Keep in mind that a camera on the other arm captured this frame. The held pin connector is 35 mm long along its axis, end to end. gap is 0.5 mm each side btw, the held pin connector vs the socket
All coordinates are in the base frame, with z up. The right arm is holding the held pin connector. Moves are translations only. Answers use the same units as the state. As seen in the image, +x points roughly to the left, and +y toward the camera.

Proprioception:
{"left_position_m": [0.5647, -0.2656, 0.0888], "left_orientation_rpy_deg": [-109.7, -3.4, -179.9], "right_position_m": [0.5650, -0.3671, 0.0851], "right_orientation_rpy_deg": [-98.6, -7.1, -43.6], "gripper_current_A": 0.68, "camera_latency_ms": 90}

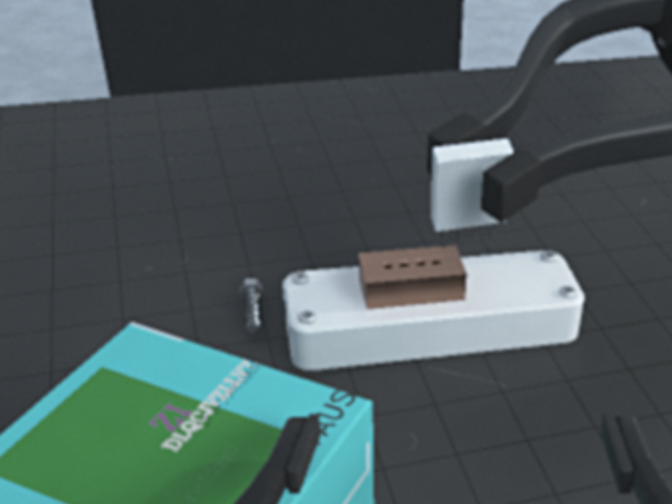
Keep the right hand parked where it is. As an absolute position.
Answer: [0.5650, -0.3671, 0.0851]
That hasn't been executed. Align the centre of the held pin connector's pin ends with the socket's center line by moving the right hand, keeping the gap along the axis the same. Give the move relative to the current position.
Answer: [0.0167, -0.0014, 0.0000]
